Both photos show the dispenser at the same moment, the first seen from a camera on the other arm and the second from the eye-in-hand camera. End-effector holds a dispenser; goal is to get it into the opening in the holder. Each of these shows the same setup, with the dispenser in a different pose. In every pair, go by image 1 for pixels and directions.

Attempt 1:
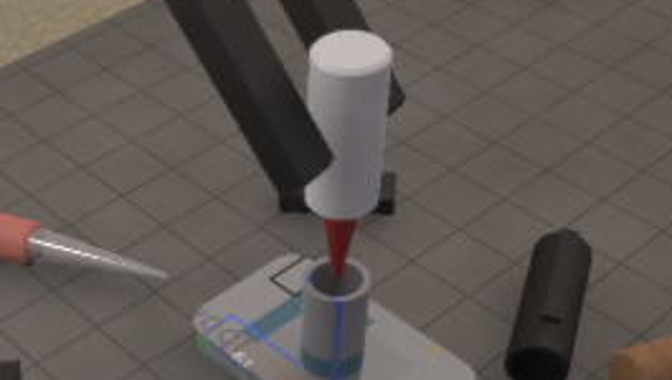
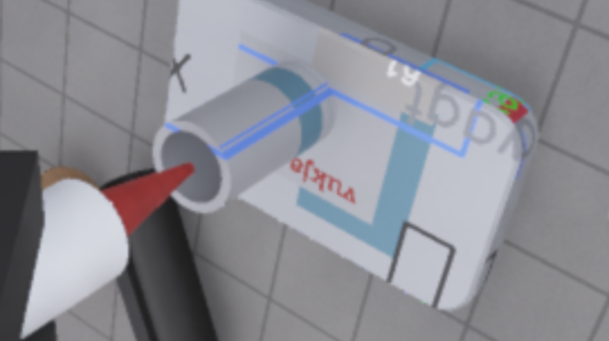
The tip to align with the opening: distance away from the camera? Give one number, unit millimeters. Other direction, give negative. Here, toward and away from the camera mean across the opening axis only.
0.0

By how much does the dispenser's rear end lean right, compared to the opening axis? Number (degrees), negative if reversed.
0

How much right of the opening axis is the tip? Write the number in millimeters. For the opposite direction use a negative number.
0.0

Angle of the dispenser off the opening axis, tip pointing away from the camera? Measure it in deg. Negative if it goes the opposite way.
0

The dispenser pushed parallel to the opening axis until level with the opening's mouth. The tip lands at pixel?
[336, 278]

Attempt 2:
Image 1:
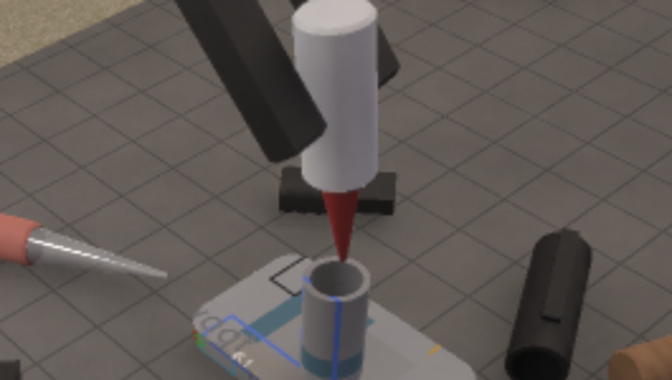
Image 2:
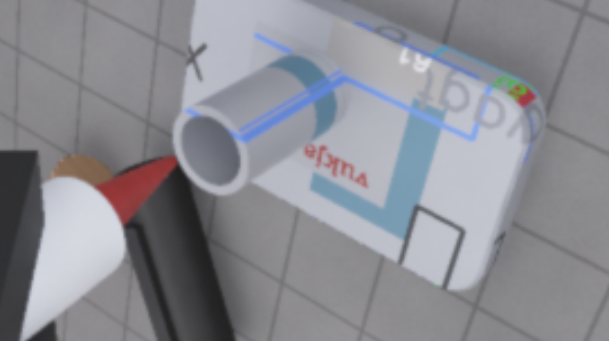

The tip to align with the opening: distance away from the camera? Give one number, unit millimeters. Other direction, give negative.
+1.8

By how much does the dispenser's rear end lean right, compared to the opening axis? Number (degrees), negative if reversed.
-5

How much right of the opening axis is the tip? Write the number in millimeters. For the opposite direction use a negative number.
+1.4

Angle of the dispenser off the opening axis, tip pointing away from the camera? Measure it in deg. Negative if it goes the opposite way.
-3

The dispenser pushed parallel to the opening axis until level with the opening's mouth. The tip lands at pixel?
[341, 283]
